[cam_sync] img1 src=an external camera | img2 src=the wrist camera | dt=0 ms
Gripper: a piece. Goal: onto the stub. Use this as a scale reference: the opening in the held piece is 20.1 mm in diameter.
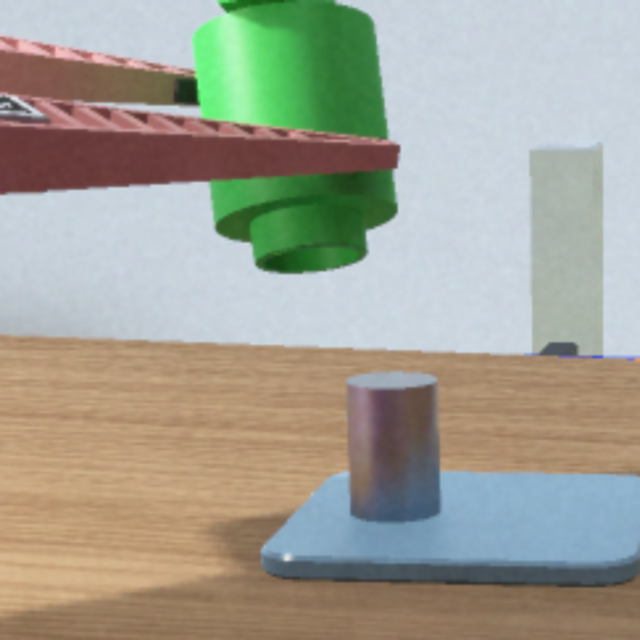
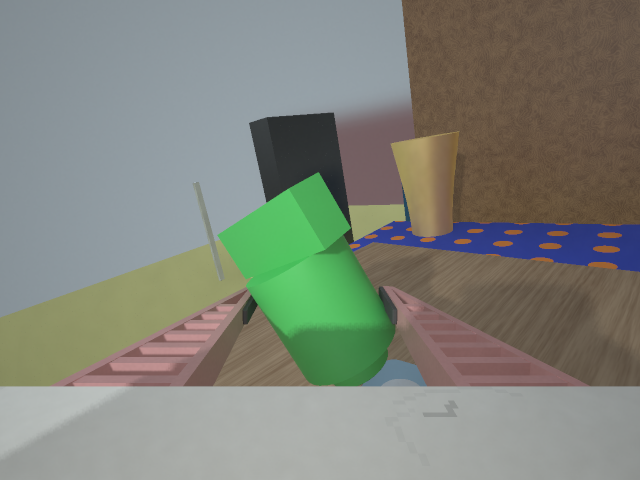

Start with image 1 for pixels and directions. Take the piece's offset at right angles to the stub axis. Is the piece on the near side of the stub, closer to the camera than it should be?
No
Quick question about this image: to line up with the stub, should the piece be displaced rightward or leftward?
It should be displaced rightward.
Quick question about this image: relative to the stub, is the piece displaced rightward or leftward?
It's displaced leftward.
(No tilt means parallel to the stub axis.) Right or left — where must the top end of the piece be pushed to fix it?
It must be pushed to the right.
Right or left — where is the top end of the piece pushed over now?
It is pushed over to the left.
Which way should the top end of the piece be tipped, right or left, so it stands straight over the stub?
It should be tipped right.
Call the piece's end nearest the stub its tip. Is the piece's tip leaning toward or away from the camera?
It's leaning toward the camera.
